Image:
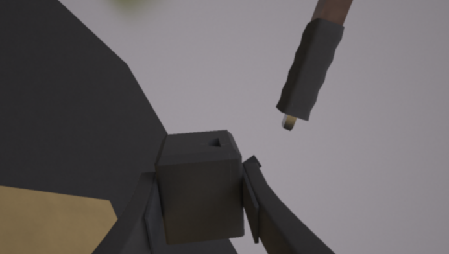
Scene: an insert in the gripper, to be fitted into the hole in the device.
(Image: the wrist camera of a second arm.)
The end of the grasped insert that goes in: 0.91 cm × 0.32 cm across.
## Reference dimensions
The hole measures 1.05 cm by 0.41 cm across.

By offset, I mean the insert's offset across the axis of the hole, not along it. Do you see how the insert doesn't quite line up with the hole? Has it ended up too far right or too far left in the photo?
It's ended up too far right.
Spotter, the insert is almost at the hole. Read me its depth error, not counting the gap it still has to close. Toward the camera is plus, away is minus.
-13.8 mm
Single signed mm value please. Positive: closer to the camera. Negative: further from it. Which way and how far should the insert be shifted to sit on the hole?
13.8
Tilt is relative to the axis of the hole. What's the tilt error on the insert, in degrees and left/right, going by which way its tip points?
20° left
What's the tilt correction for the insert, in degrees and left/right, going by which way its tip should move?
20° right
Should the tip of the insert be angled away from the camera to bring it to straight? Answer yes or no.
yes
